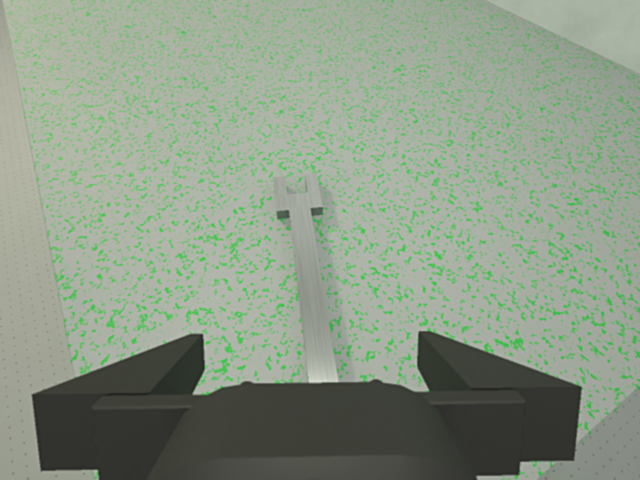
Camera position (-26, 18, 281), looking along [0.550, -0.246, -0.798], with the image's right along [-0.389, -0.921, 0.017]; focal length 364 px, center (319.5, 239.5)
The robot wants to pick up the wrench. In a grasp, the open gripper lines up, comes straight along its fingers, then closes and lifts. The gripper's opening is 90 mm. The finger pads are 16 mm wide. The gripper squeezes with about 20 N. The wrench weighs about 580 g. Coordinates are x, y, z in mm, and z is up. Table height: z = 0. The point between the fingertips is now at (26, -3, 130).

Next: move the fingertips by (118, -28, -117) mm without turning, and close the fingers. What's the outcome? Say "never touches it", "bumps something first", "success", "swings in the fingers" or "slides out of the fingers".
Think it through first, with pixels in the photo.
Open fingertips: (238, 264) and (341, 264)
Their height above the table: 13 mm
Way in: clear.
The fingers overlap it by 7 mm from their tips.
Width at the pads: 20 mm
Once gripped, the pads press on it head-on.
Weight: about 580 g
Center of mass: (307, 268)
The pads can hold that.
Answer: success

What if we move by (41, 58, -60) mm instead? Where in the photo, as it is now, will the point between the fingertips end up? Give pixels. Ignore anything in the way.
(191, 361)

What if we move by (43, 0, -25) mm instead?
(281, 295)
